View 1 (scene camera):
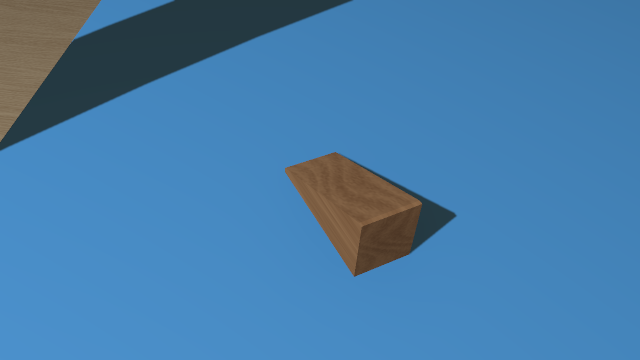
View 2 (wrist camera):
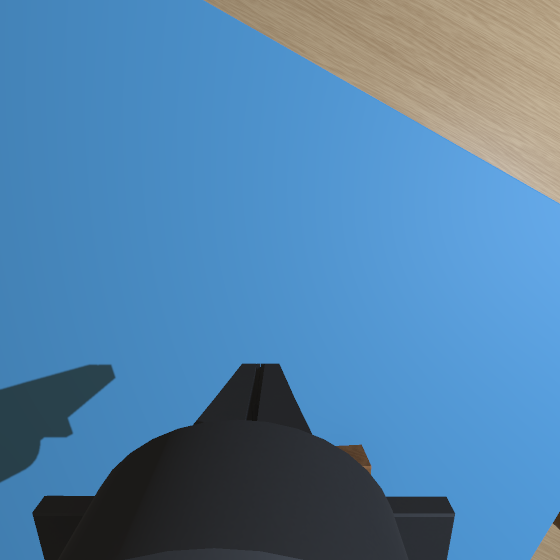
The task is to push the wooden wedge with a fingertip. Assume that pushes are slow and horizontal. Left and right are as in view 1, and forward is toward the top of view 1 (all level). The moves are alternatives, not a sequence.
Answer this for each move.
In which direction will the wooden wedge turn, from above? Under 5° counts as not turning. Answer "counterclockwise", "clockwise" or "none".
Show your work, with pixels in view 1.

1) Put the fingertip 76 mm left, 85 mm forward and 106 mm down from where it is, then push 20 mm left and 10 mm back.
Center of mass: (356, 208)
Path: (446, 195) to (400, 213)
Looking along the push, its line passes 20 mm left of the center of mass.
Pushing on the left turns it clockwise.
Answer: clockwise

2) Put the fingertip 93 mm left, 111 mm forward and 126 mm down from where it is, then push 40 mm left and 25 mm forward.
Center of mass: (356, 208)
Path: (394, 184) to (310, 145)
Looking along the push, its line passes 29 mm right of the center of mass.
Pushing on the right turns it counterclockwise.
Answer: counterclockwise

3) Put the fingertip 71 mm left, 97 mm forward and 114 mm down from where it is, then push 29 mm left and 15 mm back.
Center of mass: (356, 208)
Path: (451, 188) to (389, 211)
Looking along the push, its line passes 11 mm left of the center of mass.
Pushing on the left turns it clockwise.
Answer: clockwise

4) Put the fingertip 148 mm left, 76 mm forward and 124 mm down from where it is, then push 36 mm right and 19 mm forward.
Center of mass: (356, 208)
Path: (275, 233) to (357, 204)
Looking along the push, its line passes 5 mm left of the center of mass.
Pushing on the left turns it clockwise.
Answer: clockwise
